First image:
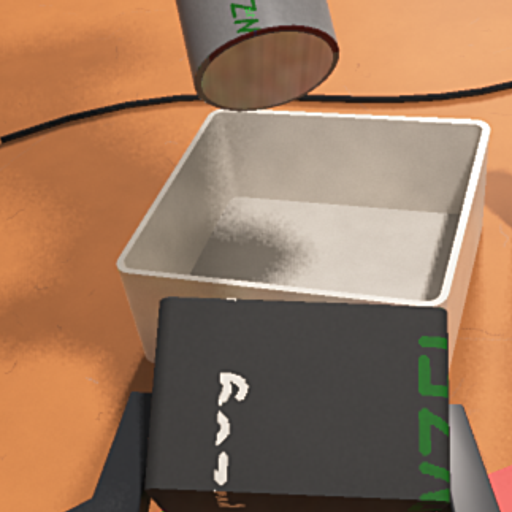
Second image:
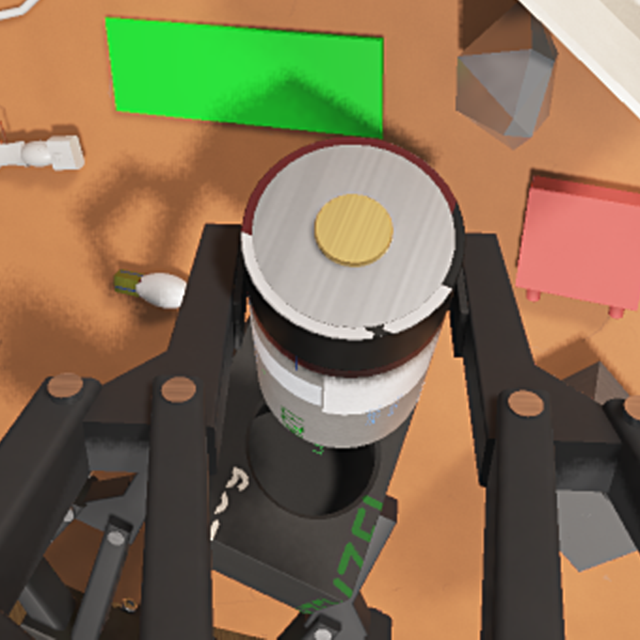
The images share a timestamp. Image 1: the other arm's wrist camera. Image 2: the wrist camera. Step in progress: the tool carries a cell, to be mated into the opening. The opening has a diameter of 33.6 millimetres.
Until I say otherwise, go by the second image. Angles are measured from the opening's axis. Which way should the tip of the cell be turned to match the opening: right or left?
Left
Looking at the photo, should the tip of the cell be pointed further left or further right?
It should be pointed further left.
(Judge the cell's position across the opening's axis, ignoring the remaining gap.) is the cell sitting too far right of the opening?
no
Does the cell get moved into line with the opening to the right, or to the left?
right
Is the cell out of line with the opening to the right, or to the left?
left
